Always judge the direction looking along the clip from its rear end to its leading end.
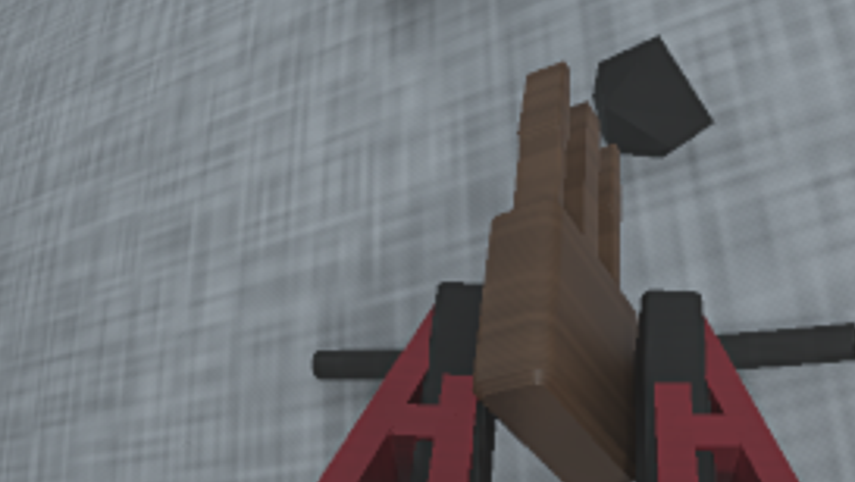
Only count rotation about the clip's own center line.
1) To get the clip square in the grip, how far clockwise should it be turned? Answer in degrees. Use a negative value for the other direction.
+27
